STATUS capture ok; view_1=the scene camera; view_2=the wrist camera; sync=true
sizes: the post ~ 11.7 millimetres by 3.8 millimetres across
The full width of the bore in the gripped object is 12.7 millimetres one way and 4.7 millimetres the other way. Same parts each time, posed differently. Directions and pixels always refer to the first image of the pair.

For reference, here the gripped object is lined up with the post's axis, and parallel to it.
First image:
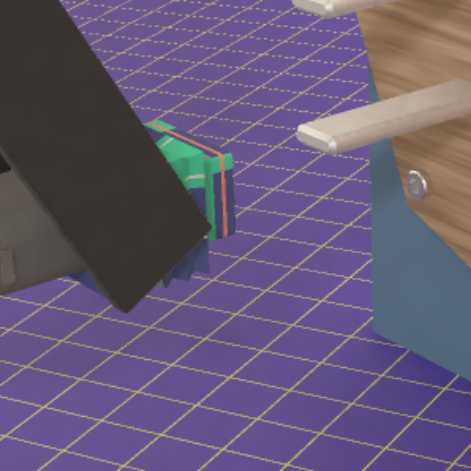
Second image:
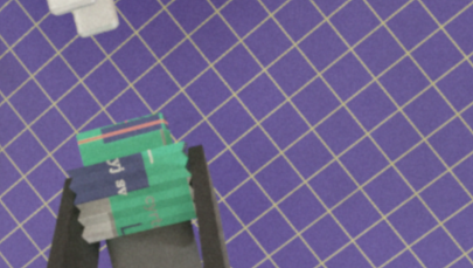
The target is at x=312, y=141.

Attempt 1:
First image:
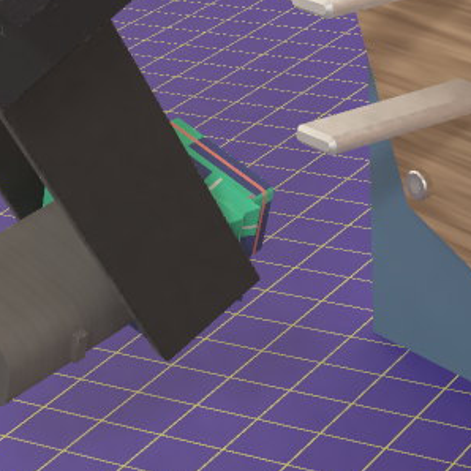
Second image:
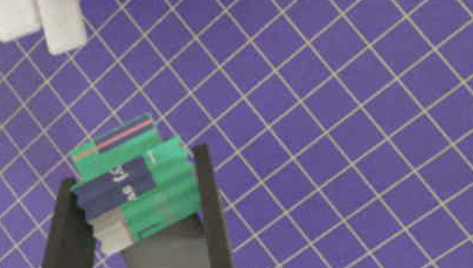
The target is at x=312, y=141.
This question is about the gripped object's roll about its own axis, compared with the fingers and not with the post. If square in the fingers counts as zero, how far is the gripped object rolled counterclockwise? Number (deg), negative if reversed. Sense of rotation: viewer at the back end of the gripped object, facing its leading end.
-13

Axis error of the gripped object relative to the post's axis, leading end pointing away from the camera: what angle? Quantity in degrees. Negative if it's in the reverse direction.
+6

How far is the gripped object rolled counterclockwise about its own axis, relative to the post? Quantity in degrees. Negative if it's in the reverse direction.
-23

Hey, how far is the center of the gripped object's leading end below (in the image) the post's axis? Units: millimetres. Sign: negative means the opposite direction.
+2

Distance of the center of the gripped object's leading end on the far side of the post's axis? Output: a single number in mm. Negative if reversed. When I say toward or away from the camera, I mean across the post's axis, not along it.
-5

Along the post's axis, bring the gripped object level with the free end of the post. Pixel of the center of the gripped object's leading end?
x=330, y=149

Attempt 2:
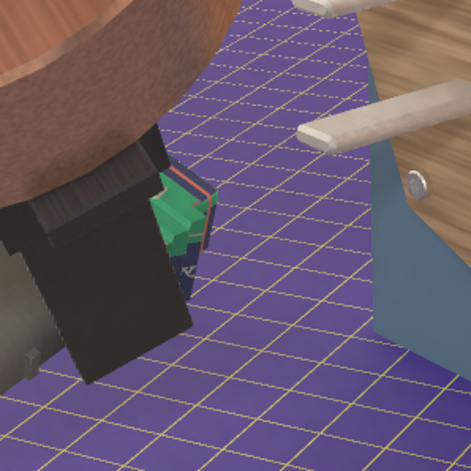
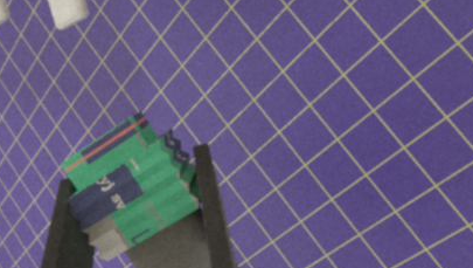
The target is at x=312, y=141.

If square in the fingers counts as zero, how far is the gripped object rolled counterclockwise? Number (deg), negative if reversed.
+6

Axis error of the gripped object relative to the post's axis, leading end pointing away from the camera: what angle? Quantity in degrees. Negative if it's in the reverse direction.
+5

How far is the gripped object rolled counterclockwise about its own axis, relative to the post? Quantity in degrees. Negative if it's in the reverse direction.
-26

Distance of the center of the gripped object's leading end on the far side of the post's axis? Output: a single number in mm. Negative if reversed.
+3

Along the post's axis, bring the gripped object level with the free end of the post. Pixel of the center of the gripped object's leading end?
x=301, y=142

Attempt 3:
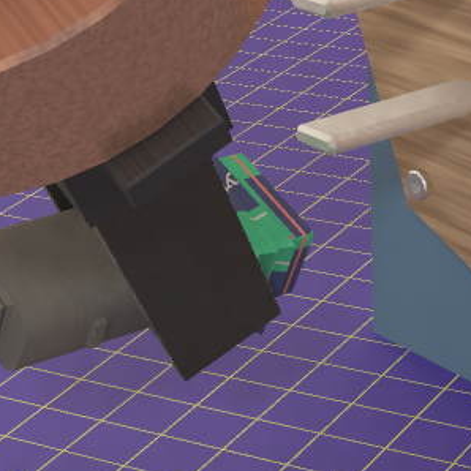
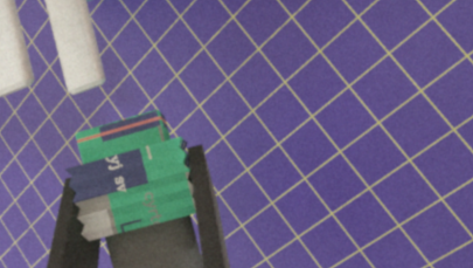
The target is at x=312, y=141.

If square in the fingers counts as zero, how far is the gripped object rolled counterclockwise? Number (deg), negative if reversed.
0

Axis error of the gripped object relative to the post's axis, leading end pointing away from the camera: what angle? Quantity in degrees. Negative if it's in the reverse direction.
+3

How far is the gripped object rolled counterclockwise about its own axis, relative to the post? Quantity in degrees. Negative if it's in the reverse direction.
-25

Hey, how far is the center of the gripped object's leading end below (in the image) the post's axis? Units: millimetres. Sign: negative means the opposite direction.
+12

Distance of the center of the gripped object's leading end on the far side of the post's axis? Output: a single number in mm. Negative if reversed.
+8

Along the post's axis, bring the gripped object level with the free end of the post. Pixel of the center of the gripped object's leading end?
x=307, y=209

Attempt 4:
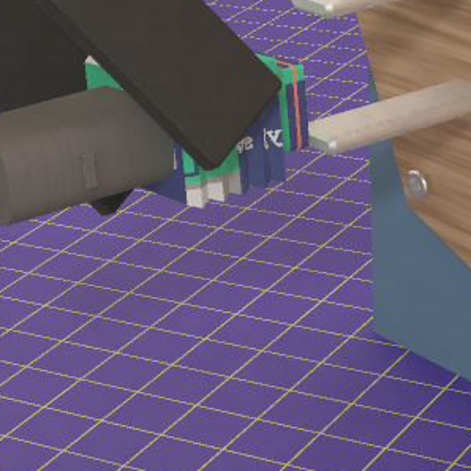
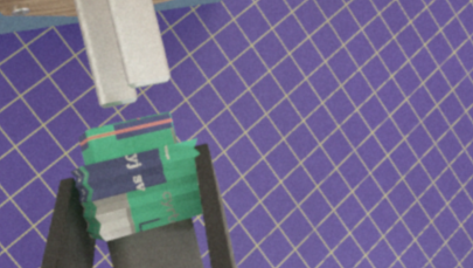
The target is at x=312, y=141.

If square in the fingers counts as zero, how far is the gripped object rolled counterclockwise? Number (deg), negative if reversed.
-24

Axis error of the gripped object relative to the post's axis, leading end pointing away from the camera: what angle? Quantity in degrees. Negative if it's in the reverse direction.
0

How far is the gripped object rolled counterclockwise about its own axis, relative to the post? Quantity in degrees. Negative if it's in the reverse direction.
+4

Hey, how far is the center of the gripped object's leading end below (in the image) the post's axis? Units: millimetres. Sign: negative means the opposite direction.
-10

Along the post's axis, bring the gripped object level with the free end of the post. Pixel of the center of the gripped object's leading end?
x=297, y=85
